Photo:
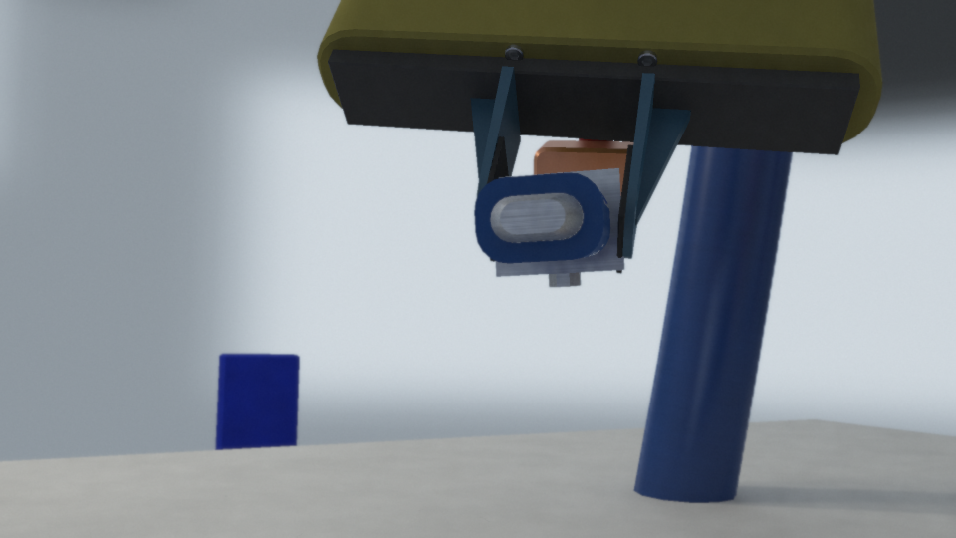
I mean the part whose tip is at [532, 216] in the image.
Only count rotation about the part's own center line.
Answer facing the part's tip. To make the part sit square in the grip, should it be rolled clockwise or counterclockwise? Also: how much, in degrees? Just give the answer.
Clockwise, 8°
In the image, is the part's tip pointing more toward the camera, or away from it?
Toward
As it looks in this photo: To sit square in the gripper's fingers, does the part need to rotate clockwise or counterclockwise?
Clockwise
